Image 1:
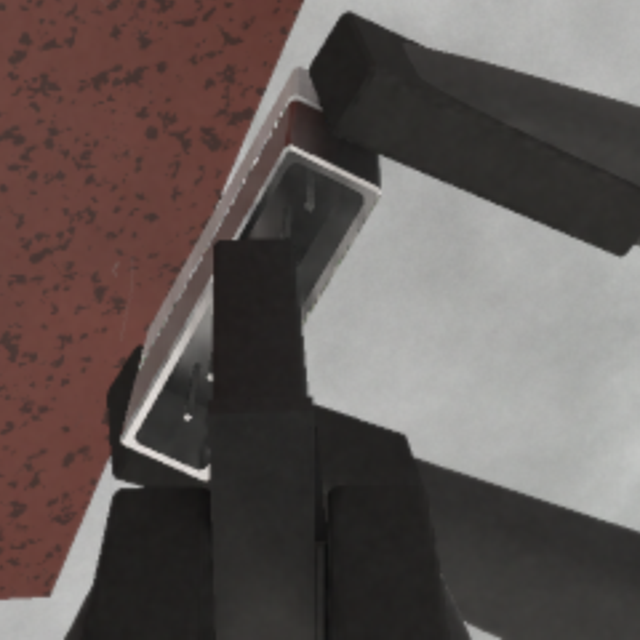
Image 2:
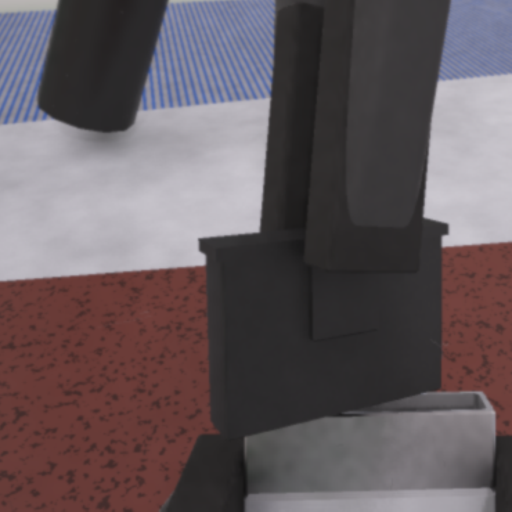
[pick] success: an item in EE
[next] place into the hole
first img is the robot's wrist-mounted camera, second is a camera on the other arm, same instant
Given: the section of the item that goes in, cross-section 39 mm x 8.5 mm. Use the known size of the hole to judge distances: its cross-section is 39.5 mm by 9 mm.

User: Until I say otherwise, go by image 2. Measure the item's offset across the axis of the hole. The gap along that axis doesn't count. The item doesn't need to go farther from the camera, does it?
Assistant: Yes, it does.
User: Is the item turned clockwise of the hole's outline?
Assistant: No.
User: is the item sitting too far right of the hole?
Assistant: no
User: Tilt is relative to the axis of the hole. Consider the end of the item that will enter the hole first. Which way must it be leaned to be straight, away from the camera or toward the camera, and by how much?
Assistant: Toward the camera, 6°
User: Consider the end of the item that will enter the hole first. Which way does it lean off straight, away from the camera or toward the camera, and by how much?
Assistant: Away from the camera, 6°
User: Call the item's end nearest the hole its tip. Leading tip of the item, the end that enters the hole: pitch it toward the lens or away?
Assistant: Toward the lens
